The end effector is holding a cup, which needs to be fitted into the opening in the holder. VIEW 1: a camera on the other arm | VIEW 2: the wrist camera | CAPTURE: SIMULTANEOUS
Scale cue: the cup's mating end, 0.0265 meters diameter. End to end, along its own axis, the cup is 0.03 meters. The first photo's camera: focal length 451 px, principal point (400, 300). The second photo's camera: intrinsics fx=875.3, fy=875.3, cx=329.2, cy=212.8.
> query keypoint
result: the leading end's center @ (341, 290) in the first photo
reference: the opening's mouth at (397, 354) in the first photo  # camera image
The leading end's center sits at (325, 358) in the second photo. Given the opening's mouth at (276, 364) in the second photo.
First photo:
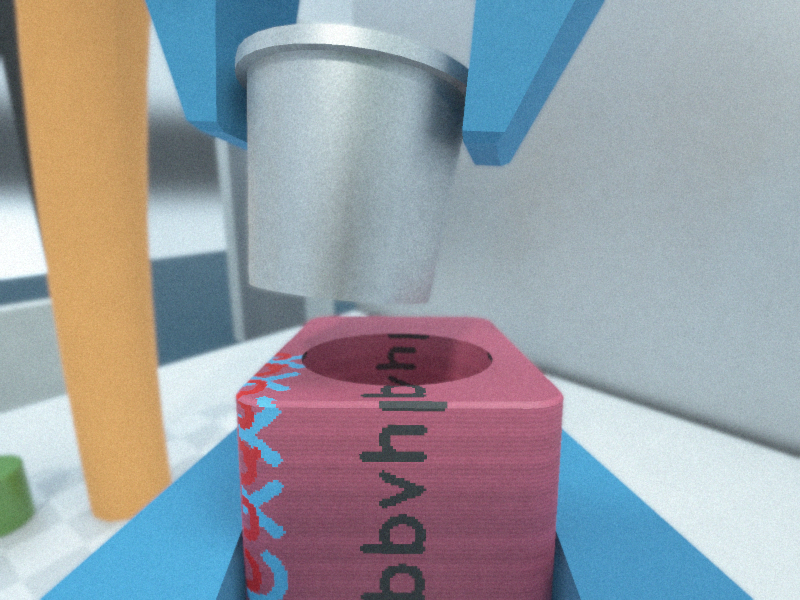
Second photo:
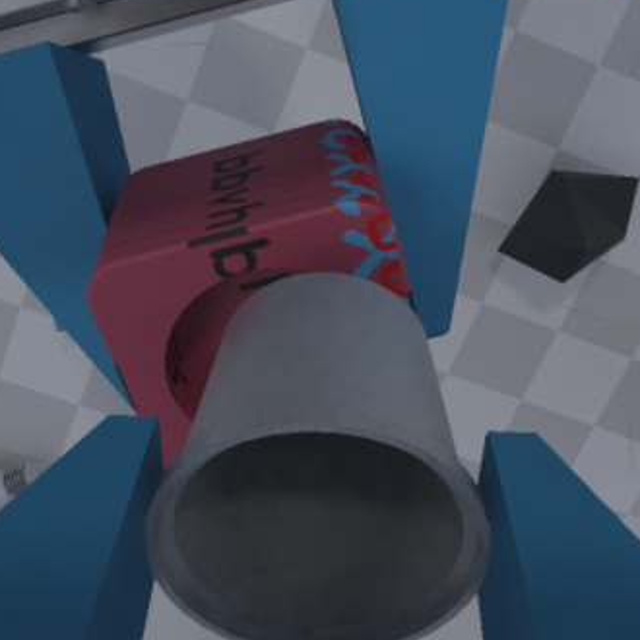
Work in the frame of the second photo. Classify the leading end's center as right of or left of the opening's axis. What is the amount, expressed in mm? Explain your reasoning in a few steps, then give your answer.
Leading end at (325, 358), opening at (276, 364)
Gap along the axis ≈ 11.8 mm
Pushed straight in, it lands at (319, 309)
Its miss has a component of 47.1 px right
Scale that way ≈ 7.06 px/mm
Offset = 47.1 / 7.06 = 6.7 mm
Answer: 6.7 mm right
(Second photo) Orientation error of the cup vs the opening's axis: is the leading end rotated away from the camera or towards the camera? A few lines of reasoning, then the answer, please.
If it were straight, the cup would be seen about 35° from end-on
It's seen about 39° from end-on
Its tail end leans 39 - 35 = 4° away from the camera, so its leading end points towards the camera
Answer: Towards
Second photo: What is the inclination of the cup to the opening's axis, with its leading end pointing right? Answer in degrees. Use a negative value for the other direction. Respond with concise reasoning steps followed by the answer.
Leading end at (325, 358)
20 mm back along its center line: (320, 477)
If it were straight, that would be at (337, 466)
The difference has a component of 17.6 px left
At about 9.3 px/mm, that's 17.6 / 9.3 = 1.9 mm
Its tail end leans asin(1.9 / 20) = 5° that way, so its leading end points right
Answer: 5
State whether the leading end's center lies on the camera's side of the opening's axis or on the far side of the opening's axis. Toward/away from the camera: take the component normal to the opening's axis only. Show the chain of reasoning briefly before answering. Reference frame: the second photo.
The second photo: leading end at (325, 358), opening at (276, 364)
The first photo: leading end at (341, 290), opening at (397, 354)
Let g be the gap along the axis, d the offset away from the second photo's camera, and s the offset to the right in the second photo
s ≈ 6.7 mm
In the second photo it looks -0.6 mm out along the axis: 0.58 g + 0.81 d - 0.04 s = -0.6
In the first photo it looks 9.4 mm out along the axis: 0.96 g + 0.26 d + 0.06 s = 9.4
Solving: g = 11.8 mm, d = -8.8 mm
Answer: Camera's side
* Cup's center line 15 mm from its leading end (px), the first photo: (351, 189)
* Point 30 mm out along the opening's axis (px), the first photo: (397, 172)
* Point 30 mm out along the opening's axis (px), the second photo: (280, 520)
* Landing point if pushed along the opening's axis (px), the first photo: (342, 366)
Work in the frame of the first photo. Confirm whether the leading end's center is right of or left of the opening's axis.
Left
